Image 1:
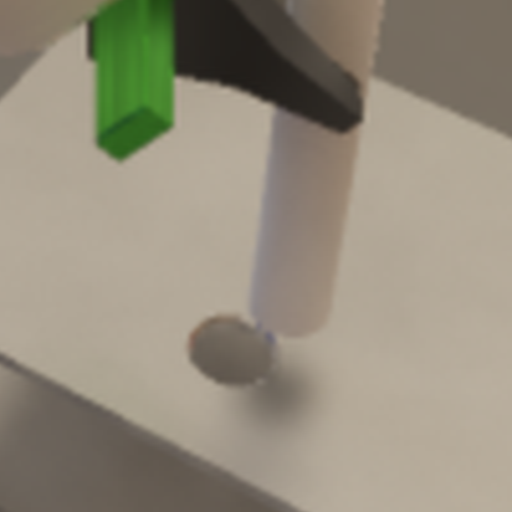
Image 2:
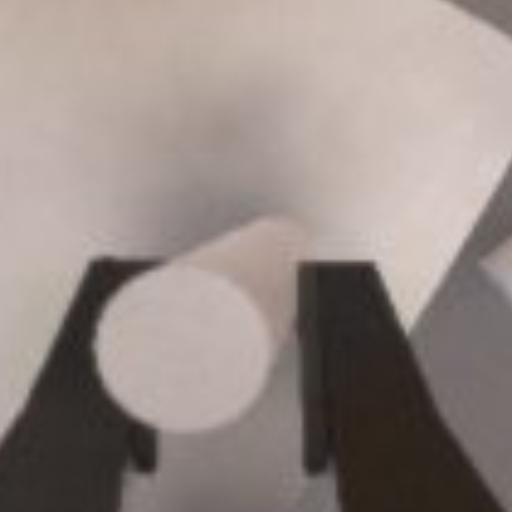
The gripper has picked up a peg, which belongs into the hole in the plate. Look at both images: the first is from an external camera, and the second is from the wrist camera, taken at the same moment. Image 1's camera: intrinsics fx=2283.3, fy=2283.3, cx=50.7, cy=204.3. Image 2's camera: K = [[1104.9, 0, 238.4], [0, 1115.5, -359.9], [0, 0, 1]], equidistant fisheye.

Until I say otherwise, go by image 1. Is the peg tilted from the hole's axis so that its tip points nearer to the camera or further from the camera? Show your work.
If it were straight, the peg would be seen about 41° from end-on
It's seen about 47° from end-on
Its tail end leans 47 - 41 = 6° further from the camera, so its tip points nearer to the camera
Answer: Nearer
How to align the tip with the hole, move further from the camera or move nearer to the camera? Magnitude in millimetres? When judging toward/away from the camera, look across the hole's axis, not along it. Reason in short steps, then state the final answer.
Tip at (289, 308), hole at (233, 350)
Gap along the axis ≈ 11.7 mm
Pushed straight in, it lands at (282, 349)
Its miss has a component of 8.1 px further from the camera
Scale that way ≈ 4.31 px/mm
Offset = 8.1 / 4.31 = 1.9 mm
Answer: Nearer, 1.9 mm
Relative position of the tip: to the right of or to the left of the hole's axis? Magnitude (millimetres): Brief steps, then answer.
Tip at (289, 308), hole at (233, 350)
Gap along the axis ≈ 11.7 mm
Pushed straight in, it lands at (282, 349)
Its miss has a component of 48.4 px to the right
Scale that way ≈ 5.6 px/mm
Offset = 48.4 / 5.6 = 8.6 mm
Answer: Right, 8.6 mm
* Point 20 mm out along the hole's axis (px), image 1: (243, 277)
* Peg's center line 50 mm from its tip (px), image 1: (322, 83)
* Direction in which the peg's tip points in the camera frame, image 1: [-0.04, 0.75, 0.66]
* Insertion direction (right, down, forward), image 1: [-0.03, 0.68, 0.74]
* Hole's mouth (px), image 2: (272, 302)
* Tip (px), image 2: (272, 260)
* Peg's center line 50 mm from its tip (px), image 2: (240, 293)
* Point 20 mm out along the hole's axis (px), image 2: (276, 318)
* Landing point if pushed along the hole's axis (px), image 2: (270, 255)
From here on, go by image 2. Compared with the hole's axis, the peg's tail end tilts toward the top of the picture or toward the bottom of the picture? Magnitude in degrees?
0°
